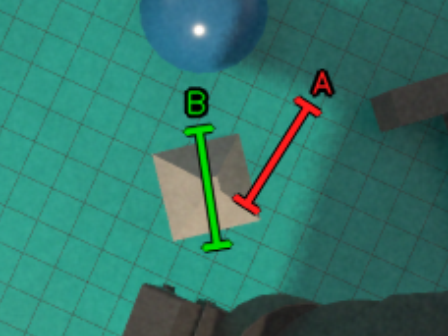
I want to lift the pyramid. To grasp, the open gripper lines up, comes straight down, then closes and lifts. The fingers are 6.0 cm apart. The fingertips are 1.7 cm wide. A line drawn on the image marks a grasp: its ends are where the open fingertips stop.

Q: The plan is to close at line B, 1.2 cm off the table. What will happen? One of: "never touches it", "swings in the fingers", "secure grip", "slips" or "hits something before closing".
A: slips
